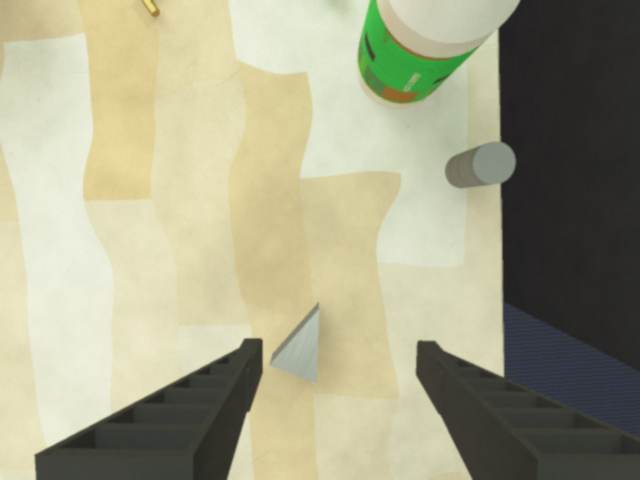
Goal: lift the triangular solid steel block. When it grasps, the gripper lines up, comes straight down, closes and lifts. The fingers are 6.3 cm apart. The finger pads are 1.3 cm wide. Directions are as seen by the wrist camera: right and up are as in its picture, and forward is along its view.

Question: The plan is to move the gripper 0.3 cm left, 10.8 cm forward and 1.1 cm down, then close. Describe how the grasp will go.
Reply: The fingers miss it, and close on air.
